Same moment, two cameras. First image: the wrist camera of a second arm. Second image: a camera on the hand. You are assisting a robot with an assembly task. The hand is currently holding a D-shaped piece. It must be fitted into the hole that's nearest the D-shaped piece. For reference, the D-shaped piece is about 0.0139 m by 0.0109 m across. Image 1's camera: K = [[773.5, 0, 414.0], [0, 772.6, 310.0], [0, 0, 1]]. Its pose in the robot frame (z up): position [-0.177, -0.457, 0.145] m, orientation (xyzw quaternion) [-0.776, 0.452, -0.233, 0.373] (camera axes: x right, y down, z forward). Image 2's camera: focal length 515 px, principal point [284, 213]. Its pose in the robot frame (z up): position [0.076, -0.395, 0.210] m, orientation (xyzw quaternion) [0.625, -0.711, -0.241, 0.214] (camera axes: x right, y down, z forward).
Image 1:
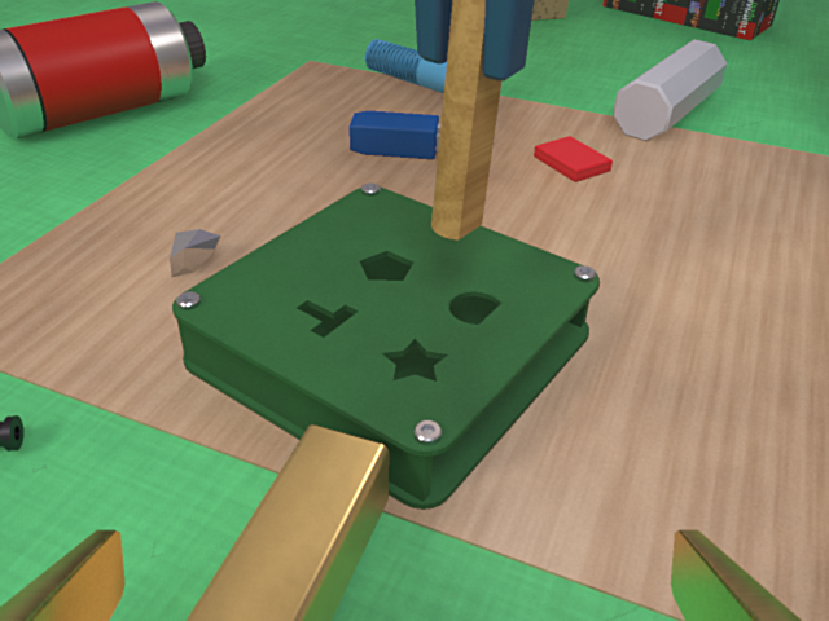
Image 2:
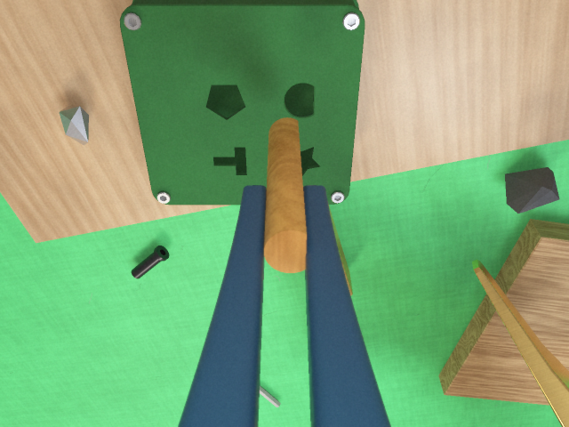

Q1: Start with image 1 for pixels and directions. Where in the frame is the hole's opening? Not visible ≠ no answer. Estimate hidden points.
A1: [476, 306]
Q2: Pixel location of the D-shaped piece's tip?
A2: [457, 226]
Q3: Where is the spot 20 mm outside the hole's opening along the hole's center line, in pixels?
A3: [481, 246]
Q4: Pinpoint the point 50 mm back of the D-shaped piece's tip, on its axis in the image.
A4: [481, 31]
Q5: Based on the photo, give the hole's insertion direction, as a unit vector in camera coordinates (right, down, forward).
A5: [-0.03, 0.79, 0.61]
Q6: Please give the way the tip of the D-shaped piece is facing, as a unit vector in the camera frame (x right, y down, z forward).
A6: [-0.07, 0.82, 0.57]
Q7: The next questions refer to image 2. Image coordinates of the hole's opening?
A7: [302, 100]
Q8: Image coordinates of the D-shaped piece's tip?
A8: [287, 135]
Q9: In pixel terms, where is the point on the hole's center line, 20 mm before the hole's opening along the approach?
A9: [304, 123]
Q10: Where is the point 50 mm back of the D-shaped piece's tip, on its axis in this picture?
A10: [289, 207]
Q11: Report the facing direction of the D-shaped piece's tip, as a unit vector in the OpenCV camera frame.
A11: [-0.01, -0.55, 0.84]
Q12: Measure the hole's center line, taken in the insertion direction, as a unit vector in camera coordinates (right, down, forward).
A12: [0.00, -0.61, 0.79]
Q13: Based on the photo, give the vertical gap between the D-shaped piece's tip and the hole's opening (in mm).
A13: 25 mm
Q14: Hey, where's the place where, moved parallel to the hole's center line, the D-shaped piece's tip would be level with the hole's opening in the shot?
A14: [286, 105]
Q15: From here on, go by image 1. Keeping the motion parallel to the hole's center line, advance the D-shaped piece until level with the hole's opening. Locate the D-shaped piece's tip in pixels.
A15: [452, 301]
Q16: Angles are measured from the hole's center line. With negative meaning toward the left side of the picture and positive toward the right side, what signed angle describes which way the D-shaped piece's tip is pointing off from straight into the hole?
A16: -2°
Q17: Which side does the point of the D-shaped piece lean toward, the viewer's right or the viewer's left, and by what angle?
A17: The viewer's left, 2°
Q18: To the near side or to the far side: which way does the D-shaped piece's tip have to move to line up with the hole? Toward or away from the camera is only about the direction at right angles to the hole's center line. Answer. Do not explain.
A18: Near side
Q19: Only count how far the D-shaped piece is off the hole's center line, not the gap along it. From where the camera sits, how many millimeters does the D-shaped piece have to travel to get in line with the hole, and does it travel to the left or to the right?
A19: 7 mm, to the right
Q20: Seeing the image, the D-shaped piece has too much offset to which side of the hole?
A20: The left
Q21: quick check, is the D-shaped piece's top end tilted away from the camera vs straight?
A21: yes
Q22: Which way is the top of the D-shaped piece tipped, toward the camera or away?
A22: away
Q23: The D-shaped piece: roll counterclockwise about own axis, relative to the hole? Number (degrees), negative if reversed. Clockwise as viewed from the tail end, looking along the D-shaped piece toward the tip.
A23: 0
